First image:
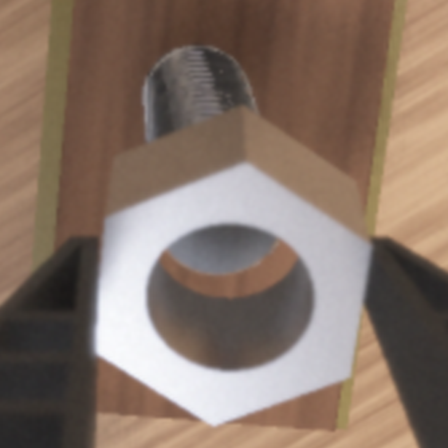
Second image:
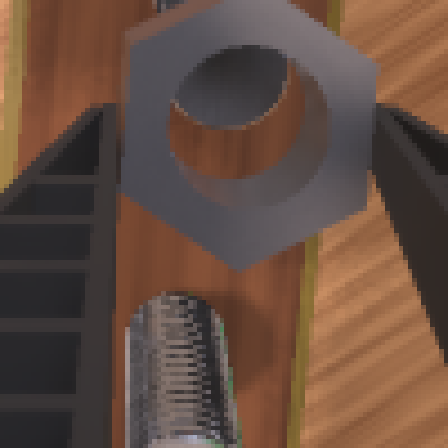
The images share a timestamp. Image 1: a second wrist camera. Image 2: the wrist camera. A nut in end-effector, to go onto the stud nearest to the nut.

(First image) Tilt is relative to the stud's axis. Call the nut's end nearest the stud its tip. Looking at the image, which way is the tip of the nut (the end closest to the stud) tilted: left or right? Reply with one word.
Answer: right
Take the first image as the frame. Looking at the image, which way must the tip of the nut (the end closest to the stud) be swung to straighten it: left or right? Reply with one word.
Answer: left
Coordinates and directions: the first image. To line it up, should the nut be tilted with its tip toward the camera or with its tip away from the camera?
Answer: Tilt it 5° with its tip away from the camera.
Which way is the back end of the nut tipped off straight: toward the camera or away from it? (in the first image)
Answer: The back end is tipped away from the camera.
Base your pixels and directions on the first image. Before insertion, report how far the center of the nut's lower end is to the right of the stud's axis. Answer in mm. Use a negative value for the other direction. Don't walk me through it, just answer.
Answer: 0.5
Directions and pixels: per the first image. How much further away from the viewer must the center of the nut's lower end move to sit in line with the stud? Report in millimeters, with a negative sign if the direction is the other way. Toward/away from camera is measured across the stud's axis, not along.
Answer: 2.0
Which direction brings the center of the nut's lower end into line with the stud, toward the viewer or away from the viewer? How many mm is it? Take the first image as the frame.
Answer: Away, 2.0 mm
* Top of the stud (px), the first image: (219, 215)
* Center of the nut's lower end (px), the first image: (226, 229)
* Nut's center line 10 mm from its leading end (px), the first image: (228, 279)
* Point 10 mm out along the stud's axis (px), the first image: (226, 252)
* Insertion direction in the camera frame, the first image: [0.00, -0.23, 0.97]
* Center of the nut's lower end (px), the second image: (231, 105)
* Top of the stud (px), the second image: (226, 69)
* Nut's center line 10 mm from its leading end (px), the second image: (244, 120)
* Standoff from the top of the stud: 8.7 mm
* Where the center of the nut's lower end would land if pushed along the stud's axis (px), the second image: (225, 86)
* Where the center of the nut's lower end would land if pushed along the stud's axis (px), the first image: (220, 198)
